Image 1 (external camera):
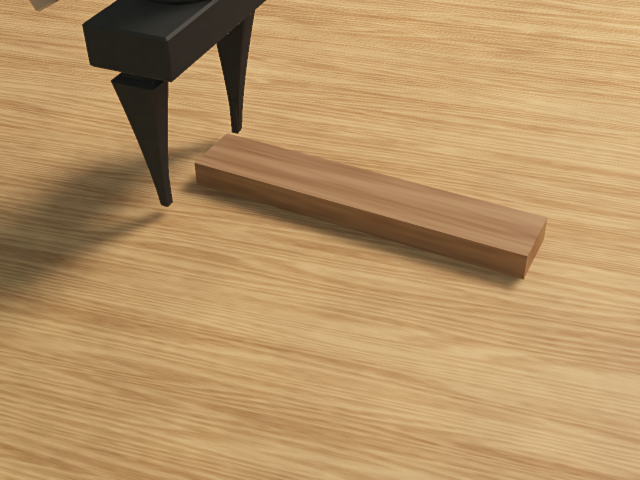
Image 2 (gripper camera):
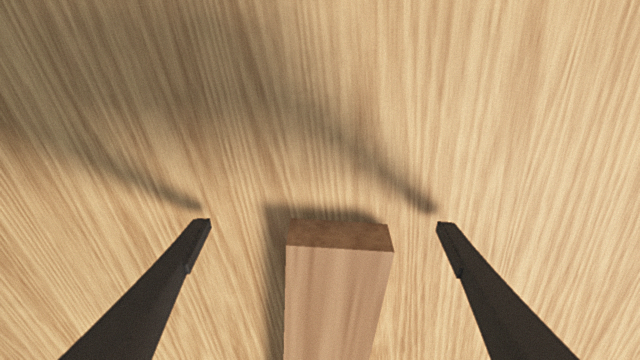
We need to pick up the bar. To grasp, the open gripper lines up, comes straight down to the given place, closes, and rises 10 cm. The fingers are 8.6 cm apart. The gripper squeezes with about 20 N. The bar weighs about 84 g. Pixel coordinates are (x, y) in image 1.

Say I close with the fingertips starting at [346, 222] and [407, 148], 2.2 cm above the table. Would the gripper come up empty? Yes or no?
Yes
